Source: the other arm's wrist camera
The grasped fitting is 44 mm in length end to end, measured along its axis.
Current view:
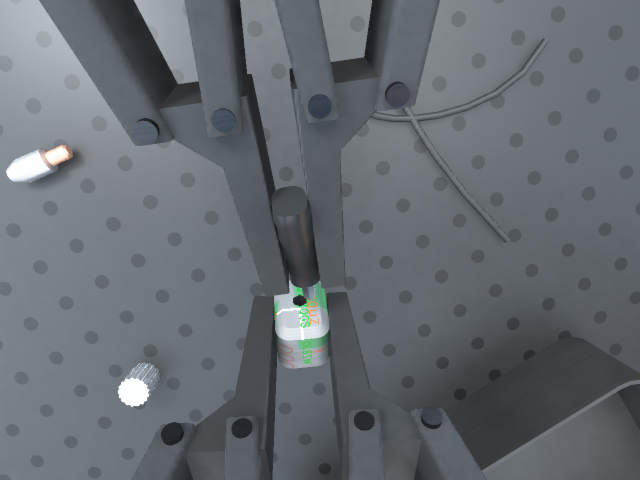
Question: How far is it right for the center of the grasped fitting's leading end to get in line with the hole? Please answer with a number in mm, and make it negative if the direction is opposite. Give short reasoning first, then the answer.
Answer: Leading end at (309, 295), hole at (299, 300)
Gap along the axis ≈ 0.5 mm
Pushed straight in, it lands at (309, 296)
Its miss has a component of 10.2 px right
Scale that way ≈ 3.27 px/mm
Offset = 10.2 / 3.27 = 3.1 mm
Final answer: -3.1
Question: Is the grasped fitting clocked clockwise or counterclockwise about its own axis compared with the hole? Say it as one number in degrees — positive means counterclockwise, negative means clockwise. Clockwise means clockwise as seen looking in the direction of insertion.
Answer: 1
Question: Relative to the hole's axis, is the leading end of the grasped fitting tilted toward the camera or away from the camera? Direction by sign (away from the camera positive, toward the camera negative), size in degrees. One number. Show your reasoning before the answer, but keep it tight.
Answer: Leading end at (309, 295)
30 mm back along its center line: (297, 237)
If it were straight, that would be at (307, 219)
The difference has a component of 15.3 px toward the camera
At about 2.53 px/mm, that's 15.3 / 2.53 = 6.0 mm
Its tail end leans asin(6.0 / 30) = 12° that way, so its leading end points away from the camera
Final answer: 12
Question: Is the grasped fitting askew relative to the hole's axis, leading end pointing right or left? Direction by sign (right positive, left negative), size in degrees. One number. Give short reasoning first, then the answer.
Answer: Leading end at (309, 295)
30 mm back along its center line: (297, 237)
If it were straight, that would be at (307, 219)
The difference has a component of 11.4 px left
At about 3.91 px/mm, that's 11.4 / 3.91 = 2.9 mm
Its tail end leans asin(2.9 / 30) = 6° that way, so its leading end points right
Final answer: 6
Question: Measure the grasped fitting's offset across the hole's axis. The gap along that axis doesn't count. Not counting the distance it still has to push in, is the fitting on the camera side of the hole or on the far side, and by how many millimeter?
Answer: On the far side, 1.5 mm.
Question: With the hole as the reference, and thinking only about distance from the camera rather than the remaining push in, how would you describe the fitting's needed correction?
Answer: Closer to the camera
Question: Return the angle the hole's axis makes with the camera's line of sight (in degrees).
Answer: 40°
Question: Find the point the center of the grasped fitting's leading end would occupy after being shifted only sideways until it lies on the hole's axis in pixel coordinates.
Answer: (299, 299)
